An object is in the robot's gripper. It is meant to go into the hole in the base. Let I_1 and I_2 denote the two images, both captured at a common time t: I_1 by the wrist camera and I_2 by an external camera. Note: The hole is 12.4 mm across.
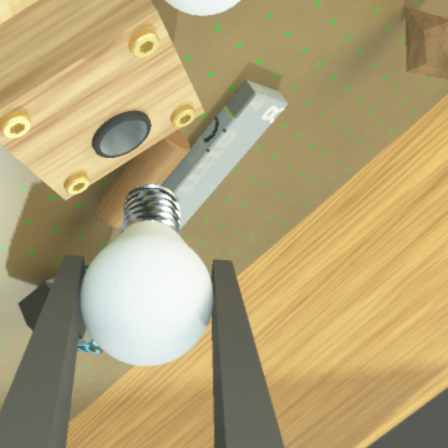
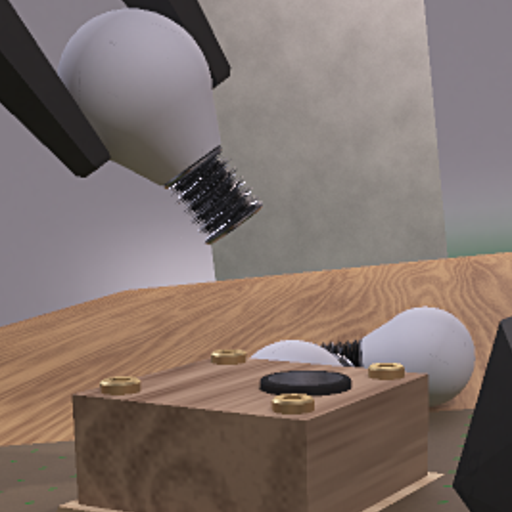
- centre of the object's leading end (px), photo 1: (152, 204)
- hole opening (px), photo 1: (123, 137)
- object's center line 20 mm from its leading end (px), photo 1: (148, 272)
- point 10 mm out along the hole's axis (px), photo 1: (143, 169)
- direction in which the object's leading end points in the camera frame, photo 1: [-0.04, -0.67, 0.74]
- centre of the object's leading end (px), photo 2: (235, 225)
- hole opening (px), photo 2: (305, 377)
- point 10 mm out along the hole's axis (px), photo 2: (304, 318)
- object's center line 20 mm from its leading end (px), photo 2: (160, 123)
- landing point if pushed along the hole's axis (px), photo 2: (239, 373)
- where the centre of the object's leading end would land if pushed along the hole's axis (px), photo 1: (100, 118)
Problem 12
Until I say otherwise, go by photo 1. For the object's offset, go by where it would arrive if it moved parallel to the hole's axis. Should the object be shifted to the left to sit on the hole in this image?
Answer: No
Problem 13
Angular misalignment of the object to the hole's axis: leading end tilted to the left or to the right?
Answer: right
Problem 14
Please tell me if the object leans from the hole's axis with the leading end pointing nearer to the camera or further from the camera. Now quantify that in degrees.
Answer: 29 degrees further
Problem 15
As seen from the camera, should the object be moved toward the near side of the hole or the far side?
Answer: far
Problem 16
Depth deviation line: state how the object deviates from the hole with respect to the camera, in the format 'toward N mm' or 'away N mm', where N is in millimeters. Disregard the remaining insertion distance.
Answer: toward 11.8 mm
